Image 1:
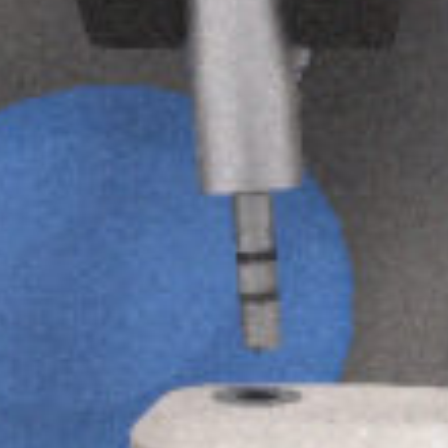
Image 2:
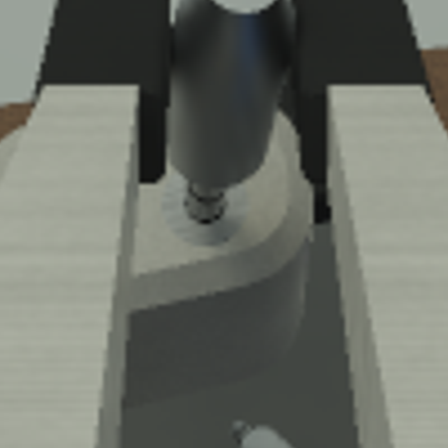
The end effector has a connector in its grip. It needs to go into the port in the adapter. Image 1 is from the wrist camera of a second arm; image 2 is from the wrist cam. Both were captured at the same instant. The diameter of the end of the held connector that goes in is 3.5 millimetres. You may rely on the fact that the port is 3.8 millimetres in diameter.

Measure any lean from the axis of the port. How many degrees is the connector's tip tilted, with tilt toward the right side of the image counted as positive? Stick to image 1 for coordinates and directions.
4.2°
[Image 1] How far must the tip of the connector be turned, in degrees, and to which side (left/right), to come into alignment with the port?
4.2 degrees, left
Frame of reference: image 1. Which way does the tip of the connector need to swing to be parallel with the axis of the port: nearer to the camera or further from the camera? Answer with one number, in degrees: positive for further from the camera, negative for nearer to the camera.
1.0
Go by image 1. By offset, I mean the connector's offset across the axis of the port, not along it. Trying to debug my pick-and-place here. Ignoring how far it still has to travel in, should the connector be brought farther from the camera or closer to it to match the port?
Closer
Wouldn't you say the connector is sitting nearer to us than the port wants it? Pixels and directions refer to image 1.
No
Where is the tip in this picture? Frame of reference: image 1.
(262, 348)
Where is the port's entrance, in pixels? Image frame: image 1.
(257, 396)
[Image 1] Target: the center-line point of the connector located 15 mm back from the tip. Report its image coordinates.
(250, 176)
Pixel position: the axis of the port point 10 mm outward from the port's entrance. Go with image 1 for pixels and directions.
(257, 282)
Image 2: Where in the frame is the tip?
(203, 202)
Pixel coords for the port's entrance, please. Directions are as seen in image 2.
(205, 203)
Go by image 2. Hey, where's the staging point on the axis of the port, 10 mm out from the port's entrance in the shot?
(204, 158)
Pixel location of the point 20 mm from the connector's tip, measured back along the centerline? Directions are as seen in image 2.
(220, 104)
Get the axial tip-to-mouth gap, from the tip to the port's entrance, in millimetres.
3.9
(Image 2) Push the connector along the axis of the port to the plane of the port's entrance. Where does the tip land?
(204, 219)
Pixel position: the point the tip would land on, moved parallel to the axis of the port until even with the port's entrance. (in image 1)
(262, 393)
